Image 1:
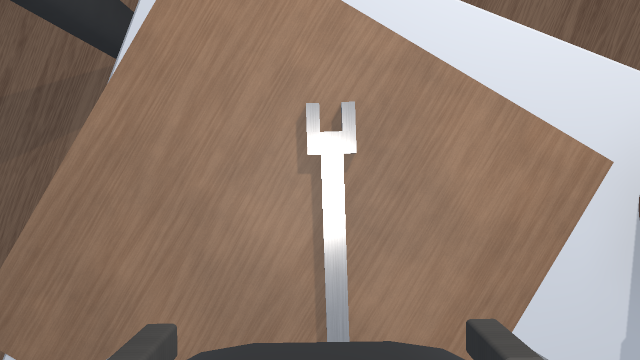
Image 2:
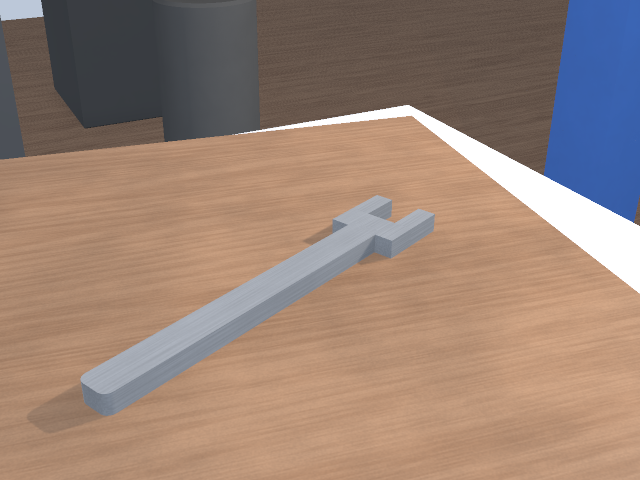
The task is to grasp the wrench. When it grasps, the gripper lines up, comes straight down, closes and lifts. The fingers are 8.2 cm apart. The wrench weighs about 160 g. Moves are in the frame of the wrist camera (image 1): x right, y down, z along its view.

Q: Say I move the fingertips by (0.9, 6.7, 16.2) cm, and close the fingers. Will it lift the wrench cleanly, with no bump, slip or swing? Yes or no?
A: Yes
